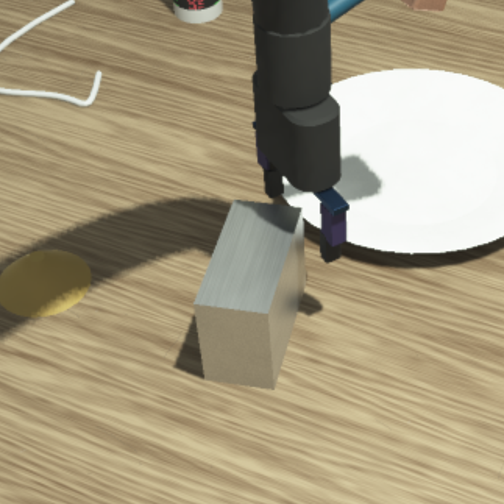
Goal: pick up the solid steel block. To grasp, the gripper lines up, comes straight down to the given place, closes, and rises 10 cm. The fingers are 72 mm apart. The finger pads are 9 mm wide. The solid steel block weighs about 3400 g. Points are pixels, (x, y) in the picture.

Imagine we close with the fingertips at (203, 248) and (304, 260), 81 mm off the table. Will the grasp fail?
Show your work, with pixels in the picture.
Way in: clear.
Between the pads: nothing. They close 2 mm short of it.
Answer: Yes.
